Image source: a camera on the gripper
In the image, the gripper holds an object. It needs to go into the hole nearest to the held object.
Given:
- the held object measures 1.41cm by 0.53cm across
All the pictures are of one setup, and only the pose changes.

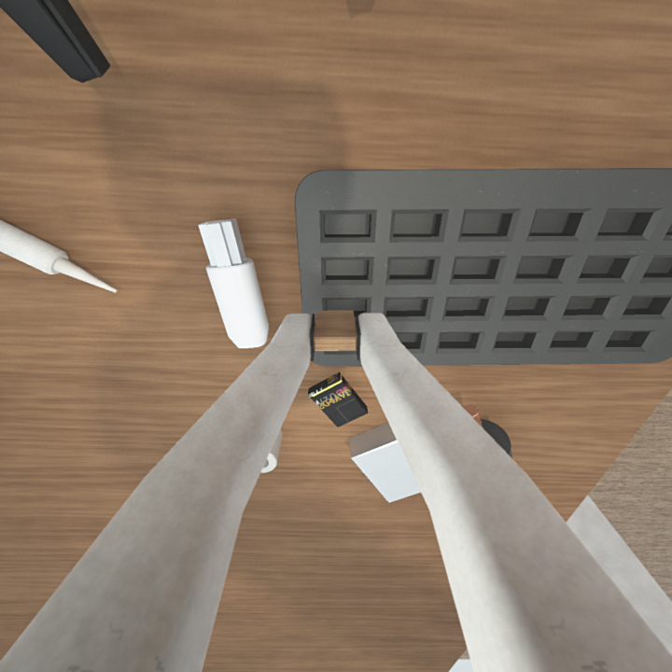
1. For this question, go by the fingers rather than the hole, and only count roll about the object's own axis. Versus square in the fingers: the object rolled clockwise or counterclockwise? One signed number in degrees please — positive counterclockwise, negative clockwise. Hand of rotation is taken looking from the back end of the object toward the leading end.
0.0
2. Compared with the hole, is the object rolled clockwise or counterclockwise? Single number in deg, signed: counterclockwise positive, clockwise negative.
0.0
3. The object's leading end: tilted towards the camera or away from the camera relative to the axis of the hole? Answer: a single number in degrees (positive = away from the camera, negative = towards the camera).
-0.8
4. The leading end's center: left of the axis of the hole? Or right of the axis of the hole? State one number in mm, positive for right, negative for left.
-5
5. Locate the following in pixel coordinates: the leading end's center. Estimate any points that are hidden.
[334, 316]
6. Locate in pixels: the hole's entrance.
[346, 310]
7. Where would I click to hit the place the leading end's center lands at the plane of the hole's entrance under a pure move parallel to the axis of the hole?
[334, 310]
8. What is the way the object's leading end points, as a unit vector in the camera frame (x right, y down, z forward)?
[-0.01, -0.51, 0.86]

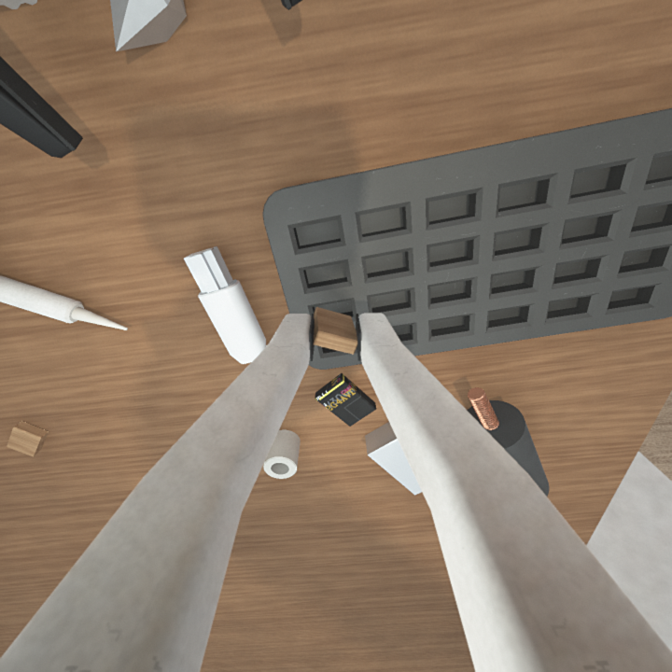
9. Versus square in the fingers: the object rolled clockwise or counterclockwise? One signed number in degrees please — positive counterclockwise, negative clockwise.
-19.0
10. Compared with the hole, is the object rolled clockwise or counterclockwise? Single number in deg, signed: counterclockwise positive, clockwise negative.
-28.9
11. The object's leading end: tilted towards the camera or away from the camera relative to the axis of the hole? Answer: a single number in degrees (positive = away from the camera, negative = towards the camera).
1.2
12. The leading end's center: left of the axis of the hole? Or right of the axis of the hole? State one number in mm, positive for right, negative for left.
0
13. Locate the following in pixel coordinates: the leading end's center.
[331, 317]
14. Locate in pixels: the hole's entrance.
[332, 313]
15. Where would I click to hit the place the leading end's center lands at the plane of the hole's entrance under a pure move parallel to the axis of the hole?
[331, 307]
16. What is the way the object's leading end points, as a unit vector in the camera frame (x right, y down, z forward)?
[-0.09, -0.47, 0.88]

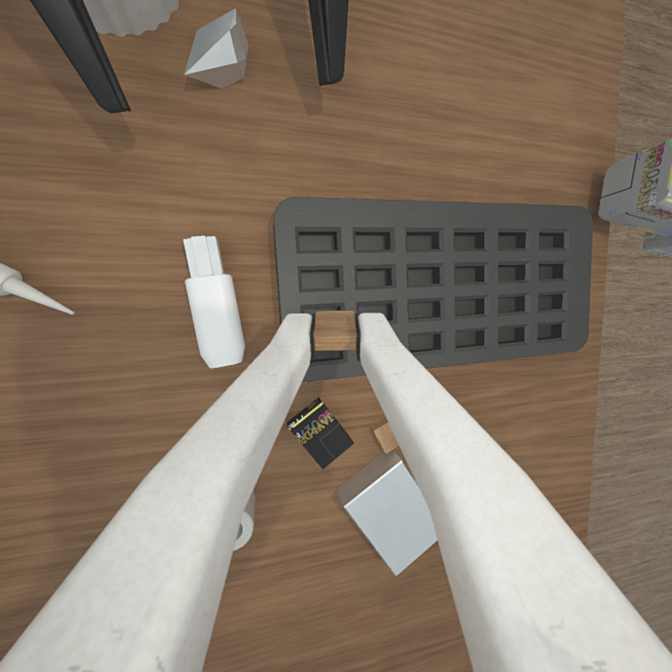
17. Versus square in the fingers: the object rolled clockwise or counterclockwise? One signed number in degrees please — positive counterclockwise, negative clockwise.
0.0
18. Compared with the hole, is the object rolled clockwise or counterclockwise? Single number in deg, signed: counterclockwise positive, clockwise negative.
0.0
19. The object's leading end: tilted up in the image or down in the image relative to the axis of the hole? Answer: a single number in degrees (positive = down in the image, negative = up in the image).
-24.0
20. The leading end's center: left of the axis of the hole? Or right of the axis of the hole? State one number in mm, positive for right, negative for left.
2
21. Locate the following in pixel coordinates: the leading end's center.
[335, 316]
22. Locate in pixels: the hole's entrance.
[323, 316]
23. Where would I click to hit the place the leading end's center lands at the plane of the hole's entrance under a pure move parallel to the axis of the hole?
[328, 316]
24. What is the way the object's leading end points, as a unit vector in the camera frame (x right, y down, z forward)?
[-0.01, -0.49, 0.87]

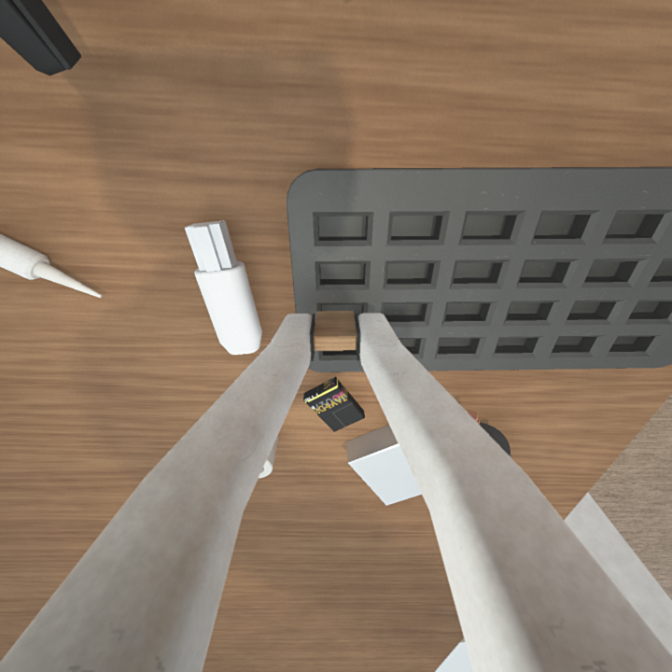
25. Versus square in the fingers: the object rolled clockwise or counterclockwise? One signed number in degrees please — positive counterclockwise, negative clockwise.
0.0
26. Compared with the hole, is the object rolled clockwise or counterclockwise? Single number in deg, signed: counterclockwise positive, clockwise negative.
0.0
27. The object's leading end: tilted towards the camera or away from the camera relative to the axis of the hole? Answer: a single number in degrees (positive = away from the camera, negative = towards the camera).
2.1
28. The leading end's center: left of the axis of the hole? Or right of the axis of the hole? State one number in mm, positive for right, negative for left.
-3
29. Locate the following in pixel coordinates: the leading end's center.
[335, 316]
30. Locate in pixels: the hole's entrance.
[342, 315]
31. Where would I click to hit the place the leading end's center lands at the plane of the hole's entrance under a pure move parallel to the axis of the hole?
[335, 316]
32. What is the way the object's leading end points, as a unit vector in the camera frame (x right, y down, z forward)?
[-0.01, -0.49, 0.87]
